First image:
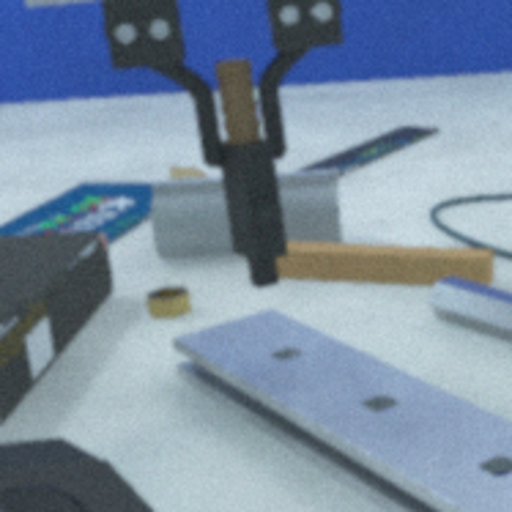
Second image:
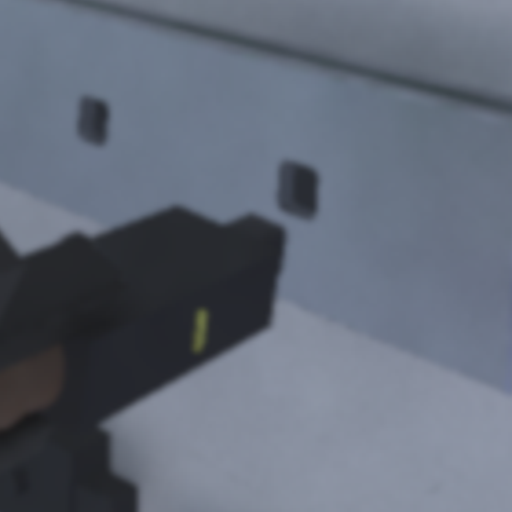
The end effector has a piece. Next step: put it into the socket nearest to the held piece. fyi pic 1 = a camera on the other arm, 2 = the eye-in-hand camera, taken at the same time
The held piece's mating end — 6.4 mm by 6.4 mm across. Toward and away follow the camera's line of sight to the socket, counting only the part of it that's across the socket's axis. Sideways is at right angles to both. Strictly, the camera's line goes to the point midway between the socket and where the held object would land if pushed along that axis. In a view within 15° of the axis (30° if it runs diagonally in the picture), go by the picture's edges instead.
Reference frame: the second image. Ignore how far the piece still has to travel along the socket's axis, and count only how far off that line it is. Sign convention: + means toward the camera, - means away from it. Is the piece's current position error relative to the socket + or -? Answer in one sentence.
The error is +.
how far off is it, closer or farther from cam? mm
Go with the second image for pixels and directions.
closer, 7.5 mm
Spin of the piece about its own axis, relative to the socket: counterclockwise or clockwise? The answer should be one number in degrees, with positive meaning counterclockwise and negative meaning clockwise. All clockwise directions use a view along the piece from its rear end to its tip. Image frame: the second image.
-5
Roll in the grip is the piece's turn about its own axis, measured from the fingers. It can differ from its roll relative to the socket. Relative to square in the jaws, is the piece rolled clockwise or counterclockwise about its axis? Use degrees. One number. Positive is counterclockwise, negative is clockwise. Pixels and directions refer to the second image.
23
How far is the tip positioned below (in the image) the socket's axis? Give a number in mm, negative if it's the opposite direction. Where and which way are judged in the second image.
4.7
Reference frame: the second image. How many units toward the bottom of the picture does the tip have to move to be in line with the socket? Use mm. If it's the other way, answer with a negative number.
-4.7
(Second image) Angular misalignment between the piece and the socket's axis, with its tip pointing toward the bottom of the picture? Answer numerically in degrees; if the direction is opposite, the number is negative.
-2
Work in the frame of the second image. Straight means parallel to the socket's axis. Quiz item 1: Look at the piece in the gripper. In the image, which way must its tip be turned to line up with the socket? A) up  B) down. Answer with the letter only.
B
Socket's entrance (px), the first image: (286, 354)
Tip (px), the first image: (265, 284)
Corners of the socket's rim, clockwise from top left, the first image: (267, 354), (291, 346), (306, 353), (282, 361)
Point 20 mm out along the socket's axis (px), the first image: (279, 281)
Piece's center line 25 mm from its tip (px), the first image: (251, 191)
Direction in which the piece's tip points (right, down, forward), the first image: [0.10, 0.97, 0.23]
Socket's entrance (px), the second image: (297, 190)
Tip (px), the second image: (264, 244)
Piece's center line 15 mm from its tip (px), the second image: (185, 280)
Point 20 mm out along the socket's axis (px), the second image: (196, 225)
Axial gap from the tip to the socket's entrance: 17.1 mm
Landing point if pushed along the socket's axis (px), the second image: (348, 210)
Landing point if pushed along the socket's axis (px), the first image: (271, 344)
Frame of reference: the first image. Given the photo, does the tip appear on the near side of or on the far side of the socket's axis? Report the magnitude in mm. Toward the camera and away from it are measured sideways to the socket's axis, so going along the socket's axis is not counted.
8.0 mm to the far side
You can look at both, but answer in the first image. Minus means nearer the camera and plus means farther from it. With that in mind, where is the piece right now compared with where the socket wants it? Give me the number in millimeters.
+8.0 mm
